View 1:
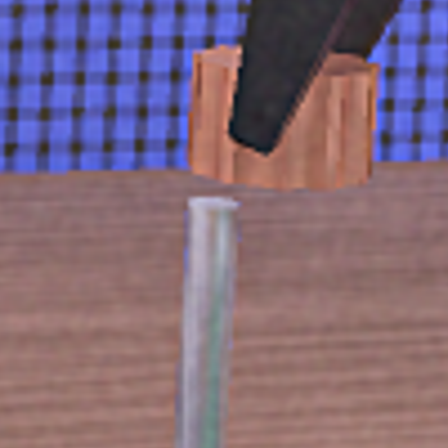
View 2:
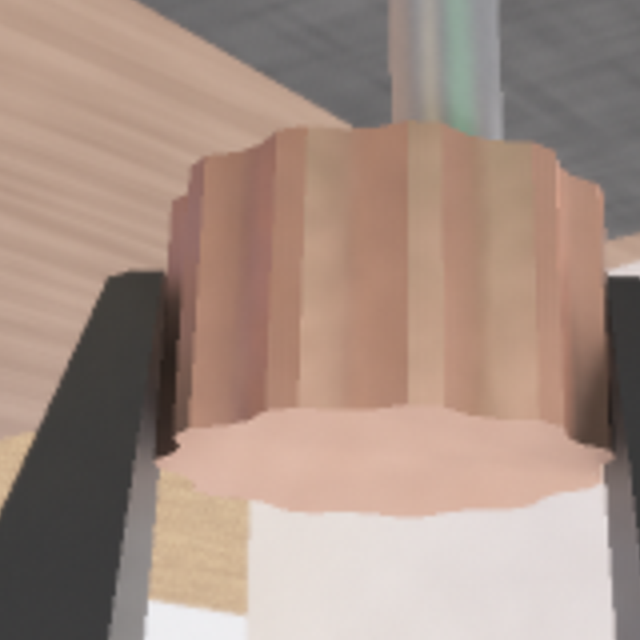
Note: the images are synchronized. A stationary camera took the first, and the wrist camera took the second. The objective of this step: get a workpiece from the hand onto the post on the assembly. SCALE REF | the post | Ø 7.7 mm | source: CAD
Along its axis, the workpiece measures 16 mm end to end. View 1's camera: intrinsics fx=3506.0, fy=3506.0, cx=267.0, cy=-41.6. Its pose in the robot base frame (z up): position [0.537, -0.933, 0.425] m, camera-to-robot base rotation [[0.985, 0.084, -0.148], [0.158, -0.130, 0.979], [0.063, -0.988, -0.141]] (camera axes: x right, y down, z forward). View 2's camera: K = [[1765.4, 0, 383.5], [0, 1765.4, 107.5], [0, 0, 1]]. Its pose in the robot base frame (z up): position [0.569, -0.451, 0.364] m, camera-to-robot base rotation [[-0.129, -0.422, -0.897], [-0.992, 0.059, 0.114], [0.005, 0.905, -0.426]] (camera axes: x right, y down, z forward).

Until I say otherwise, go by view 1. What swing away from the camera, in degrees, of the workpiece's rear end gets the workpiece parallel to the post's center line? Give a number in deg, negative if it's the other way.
-1
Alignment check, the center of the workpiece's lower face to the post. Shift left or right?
Left
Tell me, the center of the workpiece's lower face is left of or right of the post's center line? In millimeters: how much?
9 mm right
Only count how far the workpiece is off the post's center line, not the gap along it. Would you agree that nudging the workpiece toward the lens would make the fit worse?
No
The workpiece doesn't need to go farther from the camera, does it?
No, it doesn't.
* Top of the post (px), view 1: (214,203)
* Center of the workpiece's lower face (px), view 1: (278,171)
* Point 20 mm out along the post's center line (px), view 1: (222,67)
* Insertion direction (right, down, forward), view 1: [-0.06, 0.99, 0.14]
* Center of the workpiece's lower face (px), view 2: (387,210)
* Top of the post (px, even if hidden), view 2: (448,188)
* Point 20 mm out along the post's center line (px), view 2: (454,478)
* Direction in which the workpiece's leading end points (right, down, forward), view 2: [0.01, -0.90, 0.43]
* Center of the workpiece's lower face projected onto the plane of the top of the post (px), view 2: (387,139)
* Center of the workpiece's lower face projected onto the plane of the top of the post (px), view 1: (276,204)
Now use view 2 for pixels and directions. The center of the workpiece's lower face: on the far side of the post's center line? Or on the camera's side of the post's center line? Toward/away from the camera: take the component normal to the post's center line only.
Camera's side
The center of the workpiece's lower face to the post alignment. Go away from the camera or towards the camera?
Away
